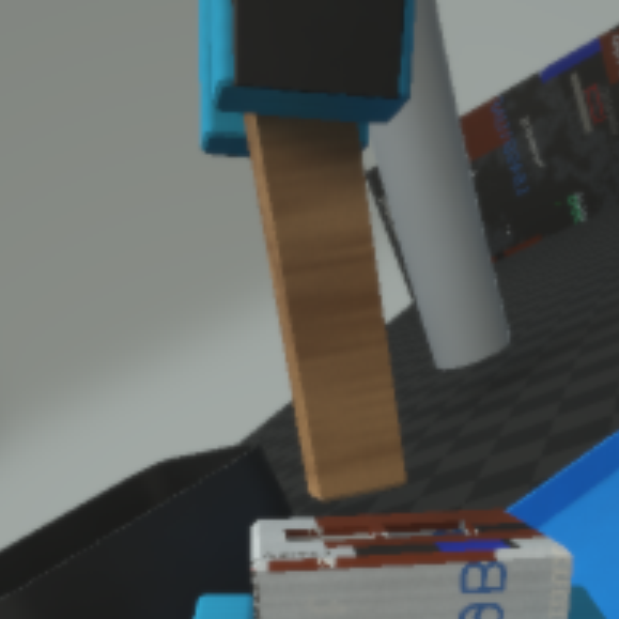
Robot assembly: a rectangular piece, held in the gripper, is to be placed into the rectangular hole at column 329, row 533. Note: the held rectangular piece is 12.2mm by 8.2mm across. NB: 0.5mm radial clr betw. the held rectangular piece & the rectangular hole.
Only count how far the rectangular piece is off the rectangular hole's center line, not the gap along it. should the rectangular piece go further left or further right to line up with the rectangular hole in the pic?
further left
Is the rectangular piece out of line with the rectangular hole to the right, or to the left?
right
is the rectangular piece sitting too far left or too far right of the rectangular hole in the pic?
too far right
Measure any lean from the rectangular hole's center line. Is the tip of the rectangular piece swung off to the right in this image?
Yes.
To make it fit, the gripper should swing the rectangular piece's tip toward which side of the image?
Left
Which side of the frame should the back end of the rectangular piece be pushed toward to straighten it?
Right
